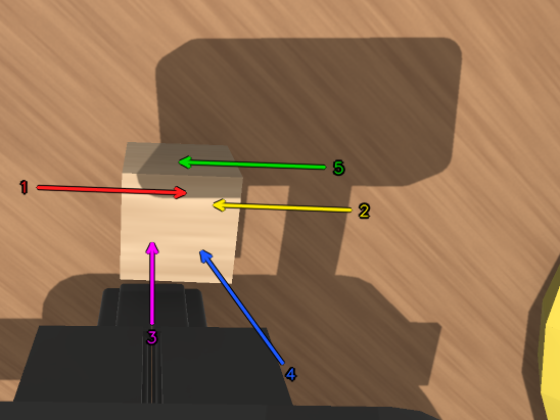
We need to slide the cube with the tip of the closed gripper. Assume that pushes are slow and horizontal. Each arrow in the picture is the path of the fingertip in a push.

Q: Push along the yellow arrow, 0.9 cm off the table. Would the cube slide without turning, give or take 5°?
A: Yes

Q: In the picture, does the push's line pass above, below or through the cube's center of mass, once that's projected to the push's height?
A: Through it

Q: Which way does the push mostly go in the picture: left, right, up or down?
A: left

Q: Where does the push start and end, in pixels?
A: From [350, 210] to [215, 204]
